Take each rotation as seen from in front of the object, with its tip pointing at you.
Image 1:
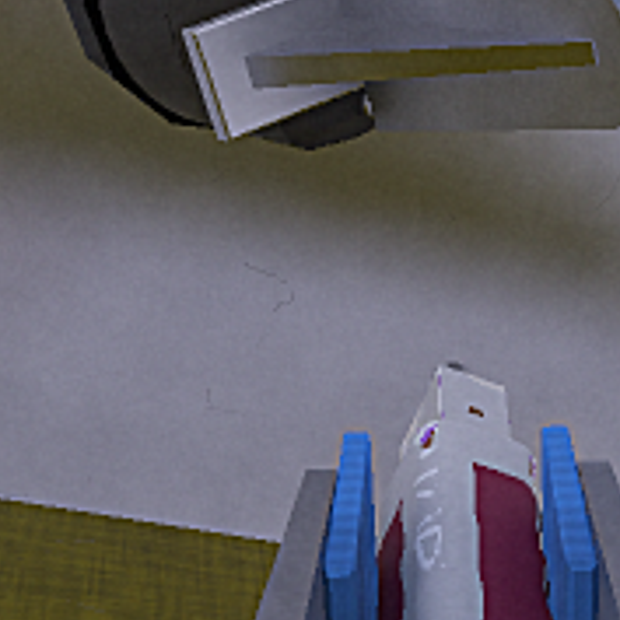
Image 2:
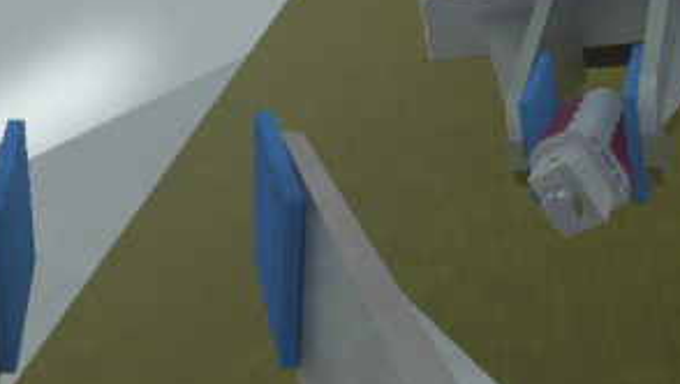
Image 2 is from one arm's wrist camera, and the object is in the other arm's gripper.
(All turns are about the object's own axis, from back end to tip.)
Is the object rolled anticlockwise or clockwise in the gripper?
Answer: anticlockwise

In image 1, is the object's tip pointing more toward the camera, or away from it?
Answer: away

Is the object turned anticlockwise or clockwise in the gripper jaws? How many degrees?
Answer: anticlockwise, 25°
